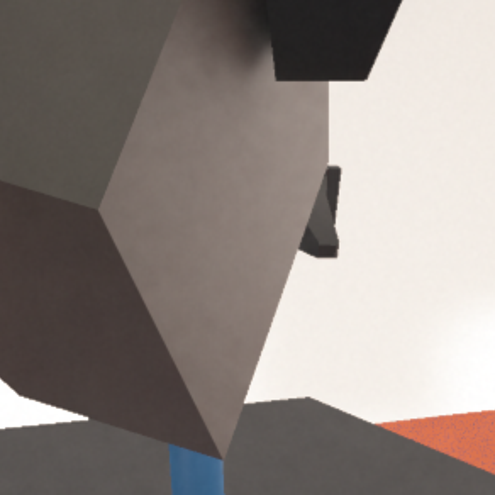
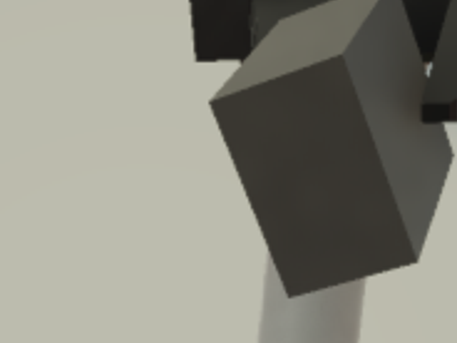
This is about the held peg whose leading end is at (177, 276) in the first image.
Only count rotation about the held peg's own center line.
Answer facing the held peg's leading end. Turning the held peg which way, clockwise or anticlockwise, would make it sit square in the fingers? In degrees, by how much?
clockwise, 18°
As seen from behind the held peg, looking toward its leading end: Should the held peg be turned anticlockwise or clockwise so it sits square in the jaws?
anticlockwise
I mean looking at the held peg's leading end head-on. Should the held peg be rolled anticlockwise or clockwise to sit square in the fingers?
clockwise
